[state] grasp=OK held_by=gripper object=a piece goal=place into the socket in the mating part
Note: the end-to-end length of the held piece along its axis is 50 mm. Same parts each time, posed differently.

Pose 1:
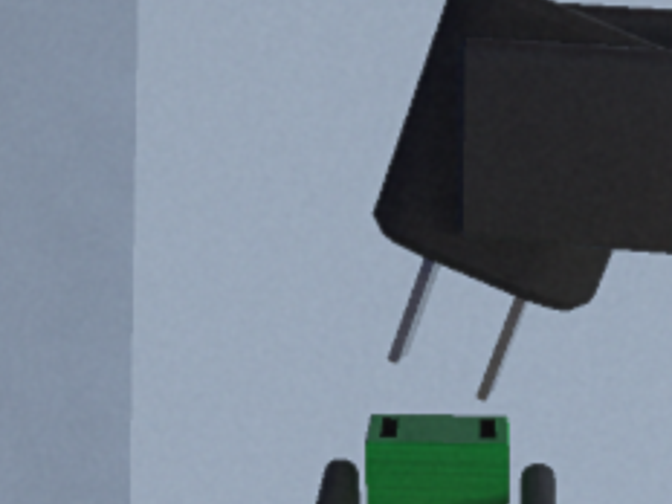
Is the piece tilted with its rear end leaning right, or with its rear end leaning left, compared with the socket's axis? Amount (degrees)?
20° right
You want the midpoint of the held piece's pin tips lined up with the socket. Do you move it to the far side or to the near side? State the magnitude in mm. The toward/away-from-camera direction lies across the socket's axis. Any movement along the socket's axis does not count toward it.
9 mm to the near side
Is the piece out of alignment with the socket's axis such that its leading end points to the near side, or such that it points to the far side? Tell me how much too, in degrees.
3° to the near side
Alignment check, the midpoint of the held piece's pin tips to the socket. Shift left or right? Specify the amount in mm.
0 mm
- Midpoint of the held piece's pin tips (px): (440, 377)
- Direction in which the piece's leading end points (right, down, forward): [-0.37, 0.86, 0.34]

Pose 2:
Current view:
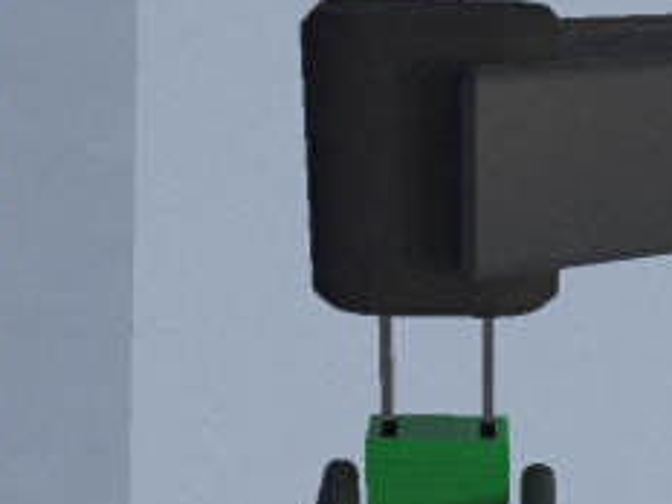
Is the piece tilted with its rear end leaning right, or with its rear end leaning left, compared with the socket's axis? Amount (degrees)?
0°
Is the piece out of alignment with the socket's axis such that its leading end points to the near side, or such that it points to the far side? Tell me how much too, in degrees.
0°
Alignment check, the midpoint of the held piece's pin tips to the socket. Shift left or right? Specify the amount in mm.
0 mm
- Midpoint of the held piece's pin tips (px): (438, 414)
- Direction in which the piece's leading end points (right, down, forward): [-0.03, 0.90, 0.44]
